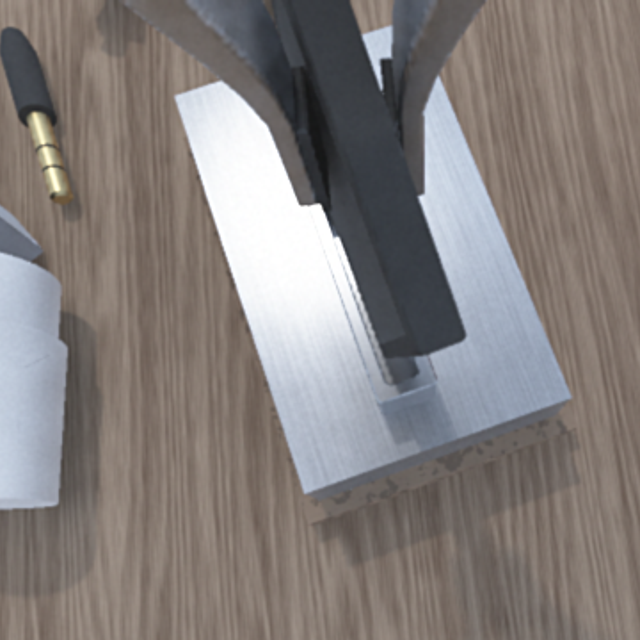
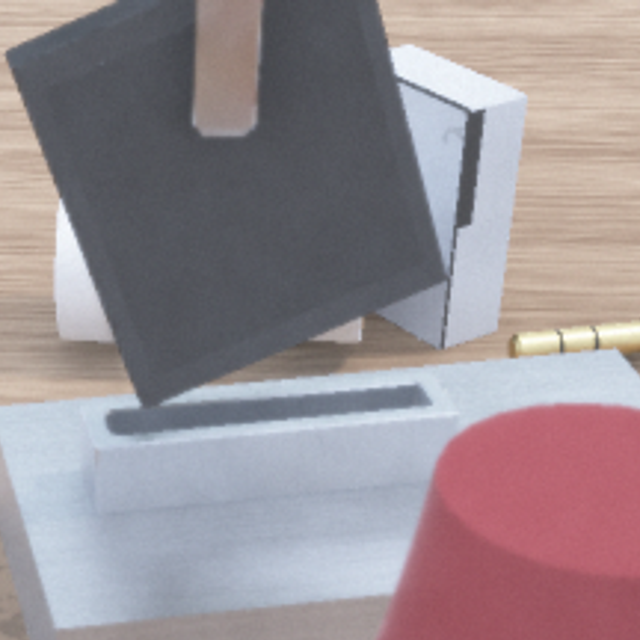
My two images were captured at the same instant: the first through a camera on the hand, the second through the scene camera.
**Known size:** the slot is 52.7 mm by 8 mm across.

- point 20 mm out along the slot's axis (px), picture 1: [355, 231]
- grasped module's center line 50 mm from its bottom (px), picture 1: [363, 162]
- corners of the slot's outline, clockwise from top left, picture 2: [102, 411], [420, 381], [435, 404], [112, 435]
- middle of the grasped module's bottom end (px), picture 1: [355, 240]
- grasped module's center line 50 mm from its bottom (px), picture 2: [198, 49]
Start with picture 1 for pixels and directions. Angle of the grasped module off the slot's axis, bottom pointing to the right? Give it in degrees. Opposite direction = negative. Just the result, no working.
-4
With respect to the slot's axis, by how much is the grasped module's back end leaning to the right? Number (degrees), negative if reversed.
4
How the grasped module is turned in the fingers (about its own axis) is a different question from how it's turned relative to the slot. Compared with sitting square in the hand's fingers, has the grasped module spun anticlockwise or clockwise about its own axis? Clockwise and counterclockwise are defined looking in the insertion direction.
anticlockwise
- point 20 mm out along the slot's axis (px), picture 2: [275, 292]
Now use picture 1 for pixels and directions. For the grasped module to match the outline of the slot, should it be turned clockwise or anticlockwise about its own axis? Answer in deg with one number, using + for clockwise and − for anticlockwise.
2
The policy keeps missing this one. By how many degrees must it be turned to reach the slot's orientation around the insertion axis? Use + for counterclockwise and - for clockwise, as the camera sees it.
-2°
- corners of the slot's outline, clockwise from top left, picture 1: [314, 184], [346, 174], [420, 374], [387, 386]
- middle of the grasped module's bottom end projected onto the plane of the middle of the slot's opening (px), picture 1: [361, 266]
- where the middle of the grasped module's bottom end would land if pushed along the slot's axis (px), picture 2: [285, 405]
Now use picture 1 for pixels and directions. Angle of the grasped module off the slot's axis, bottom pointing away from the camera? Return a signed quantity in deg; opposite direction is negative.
19
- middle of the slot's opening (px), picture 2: [269, 407]
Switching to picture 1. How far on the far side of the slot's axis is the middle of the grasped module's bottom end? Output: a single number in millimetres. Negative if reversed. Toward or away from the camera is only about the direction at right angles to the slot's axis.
2.7
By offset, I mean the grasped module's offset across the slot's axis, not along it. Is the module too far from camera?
Yes
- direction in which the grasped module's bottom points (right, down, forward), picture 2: [0.34, 0.70, 0.63]
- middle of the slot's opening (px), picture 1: [366, 276]
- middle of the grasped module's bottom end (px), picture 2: [289, 337]
